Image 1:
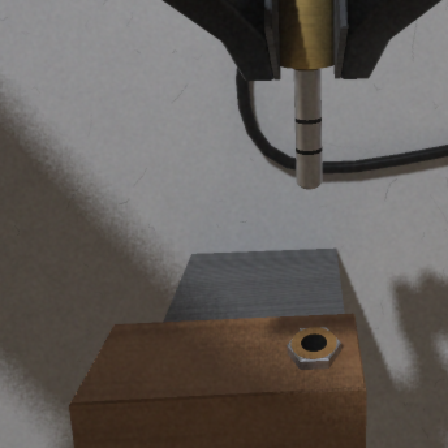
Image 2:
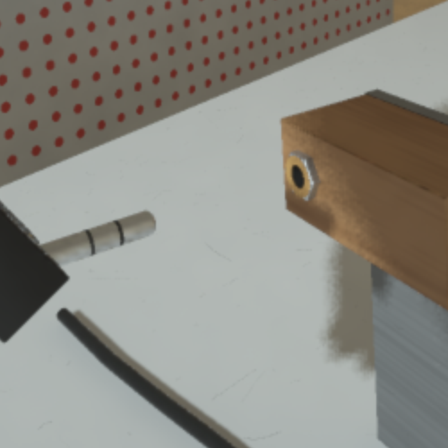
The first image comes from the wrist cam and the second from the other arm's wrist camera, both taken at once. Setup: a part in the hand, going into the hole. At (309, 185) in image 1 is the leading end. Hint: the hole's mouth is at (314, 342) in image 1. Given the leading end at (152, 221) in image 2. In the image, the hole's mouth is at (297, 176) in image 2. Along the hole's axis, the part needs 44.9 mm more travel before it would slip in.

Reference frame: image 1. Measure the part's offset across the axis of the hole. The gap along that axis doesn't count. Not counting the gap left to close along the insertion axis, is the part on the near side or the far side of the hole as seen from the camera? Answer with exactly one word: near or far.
near
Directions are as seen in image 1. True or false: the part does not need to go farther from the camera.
False
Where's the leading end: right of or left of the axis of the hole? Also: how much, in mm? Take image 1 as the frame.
0.4 mm left
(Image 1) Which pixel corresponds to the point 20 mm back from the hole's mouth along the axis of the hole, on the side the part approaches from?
(312, 274)
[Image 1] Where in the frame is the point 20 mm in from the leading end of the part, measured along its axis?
(308, 106)
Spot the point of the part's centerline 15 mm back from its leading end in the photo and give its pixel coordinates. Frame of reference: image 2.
(96, 240)
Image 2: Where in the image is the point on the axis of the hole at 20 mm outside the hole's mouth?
(236, 197)
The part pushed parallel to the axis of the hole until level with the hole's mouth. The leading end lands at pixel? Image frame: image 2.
(298, 172)
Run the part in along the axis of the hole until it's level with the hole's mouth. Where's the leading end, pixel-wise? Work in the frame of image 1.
(312, 346)
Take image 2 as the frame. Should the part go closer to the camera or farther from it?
Farther
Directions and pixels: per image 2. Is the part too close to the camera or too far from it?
Too close
